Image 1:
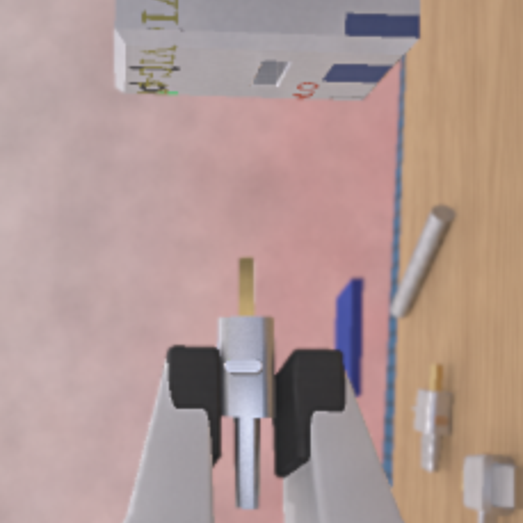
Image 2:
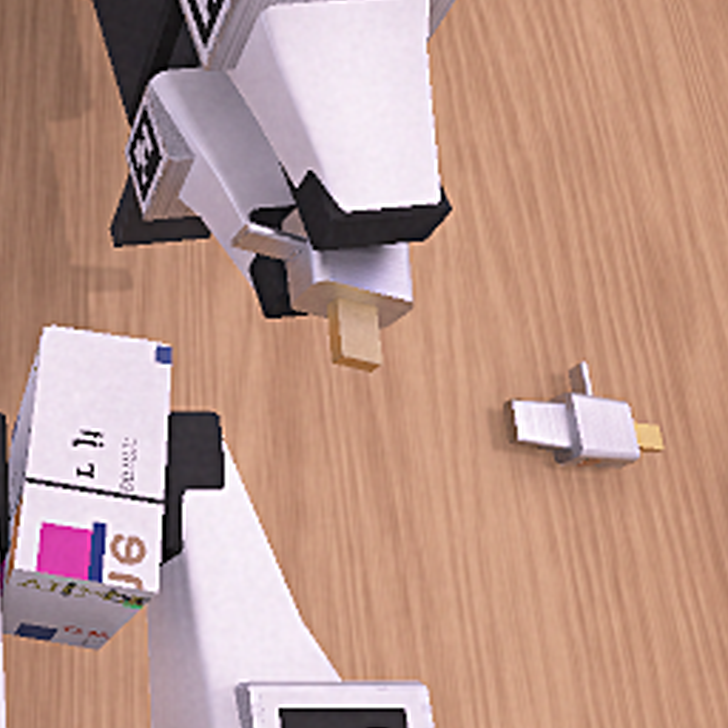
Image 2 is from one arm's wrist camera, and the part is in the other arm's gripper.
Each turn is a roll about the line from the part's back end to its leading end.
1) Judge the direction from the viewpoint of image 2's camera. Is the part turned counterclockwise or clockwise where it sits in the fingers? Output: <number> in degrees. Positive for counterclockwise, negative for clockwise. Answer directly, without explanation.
-12

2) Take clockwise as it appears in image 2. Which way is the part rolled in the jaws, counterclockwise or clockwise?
Clockwise

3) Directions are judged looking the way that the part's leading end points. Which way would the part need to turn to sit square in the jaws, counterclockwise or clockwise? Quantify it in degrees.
12° clockwise
